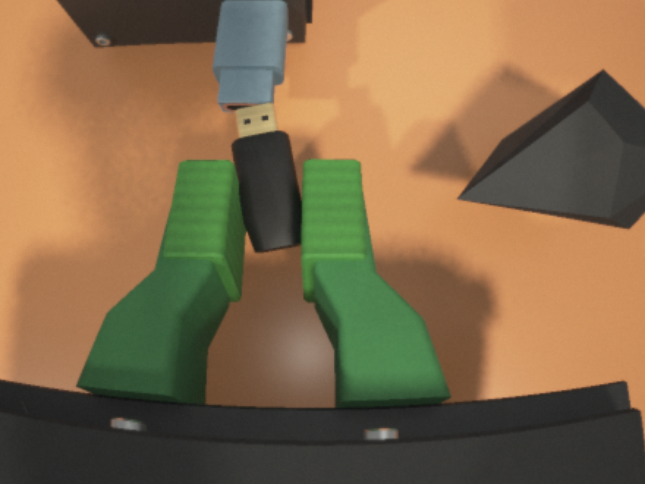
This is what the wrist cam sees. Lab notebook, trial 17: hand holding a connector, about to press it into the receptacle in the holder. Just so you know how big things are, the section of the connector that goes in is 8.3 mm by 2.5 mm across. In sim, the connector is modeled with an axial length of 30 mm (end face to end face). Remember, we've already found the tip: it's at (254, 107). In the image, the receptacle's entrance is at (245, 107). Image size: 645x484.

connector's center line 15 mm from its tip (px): (266, 176)
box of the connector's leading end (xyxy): [234, 102, 273, 112]
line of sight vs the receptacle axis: 67.9 deg
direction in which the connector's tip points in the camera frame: [-0.19, -0.97, 0.17]
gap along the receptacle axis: 3.1 mm
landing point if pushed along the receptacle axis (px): (255, 94)
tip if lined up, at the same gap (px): (244, 120)
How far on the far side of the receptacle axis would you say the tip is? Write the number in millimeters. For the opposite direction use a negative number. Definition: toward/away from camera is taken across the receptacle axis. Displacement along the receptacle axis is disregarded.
-8.0
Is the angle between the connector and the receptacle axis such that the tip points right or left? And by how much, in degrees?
13.0 deg left
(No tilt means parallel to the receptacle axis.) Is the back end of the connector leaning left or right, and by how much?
Right, 13.0°
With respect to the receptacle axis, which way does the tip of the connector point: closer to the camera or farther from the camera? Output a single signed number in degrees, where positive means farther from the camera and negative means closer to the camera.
2.3
